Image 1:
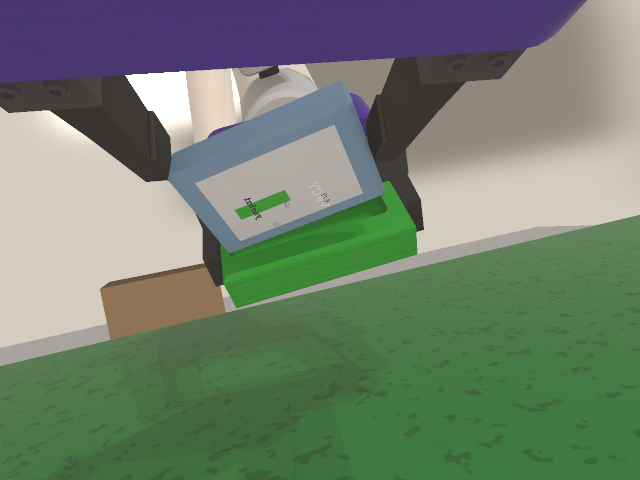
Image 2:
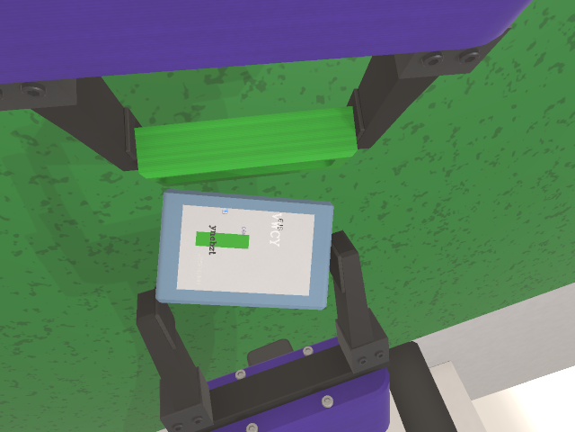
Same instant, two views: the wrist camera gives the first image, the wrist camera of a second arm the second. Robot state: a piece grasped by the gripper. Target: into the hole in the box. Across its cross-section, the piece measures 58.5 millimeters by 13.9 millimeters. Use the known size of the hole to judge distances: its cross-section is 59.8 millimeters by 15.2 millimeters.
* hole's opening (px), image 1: (305, 221)
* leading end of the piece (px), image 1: (303, 213)
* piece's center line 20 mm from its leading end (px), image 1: (279, 172)
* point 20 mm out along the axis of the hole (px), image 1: (293, 179)
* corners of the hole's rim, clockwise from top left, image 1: (227, 231), (376, 187), (389, 211), (229, 258)
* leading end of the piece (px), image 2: (250, 196)
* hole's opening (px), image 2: (247, 172)
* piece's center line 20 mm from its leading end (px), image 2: (246, 252)
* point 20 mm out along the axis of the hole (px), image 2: (254, 229)
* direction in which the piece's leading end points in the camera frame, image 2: [0.07, -1.00, 0.01]
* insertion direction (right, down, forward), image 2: [-0.11, -0.99, 0.03]
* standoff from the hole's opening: 8 mm
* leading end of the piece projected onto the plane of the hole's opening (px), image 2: (248, 174)
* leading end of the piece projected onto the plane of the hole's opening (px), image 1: (308, 230)

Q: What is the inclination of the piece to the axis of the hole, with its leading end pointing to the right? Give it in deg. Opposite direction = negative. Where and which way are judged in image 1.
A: 11

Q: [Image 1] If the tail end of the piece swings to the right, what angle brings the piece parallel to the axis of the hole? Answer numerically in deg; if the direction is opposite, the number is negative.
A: 11

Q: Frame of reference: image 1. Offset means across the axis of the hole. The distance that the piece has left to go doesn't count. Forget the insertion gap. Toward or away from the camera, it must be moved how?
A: Away from the camera

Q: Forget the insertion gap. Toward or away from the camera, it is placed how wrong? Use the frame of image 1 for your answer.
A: Too much toward the camera

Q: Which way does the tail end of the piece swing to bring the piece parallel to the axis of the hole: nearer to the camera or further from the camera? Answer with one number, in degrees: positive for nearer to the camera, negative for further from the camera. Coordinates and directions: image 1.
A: -1

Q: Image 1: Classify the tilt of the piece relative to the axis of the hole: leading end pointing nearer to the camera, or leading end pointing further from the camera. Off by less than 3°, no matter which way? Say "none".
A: none

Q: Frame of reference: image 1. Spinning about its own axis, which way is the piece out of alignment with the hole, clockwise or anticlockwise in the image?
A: It's out clockwise.

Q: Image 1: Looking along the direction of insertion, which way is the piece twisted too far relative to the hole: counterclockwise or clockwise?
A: clockwise
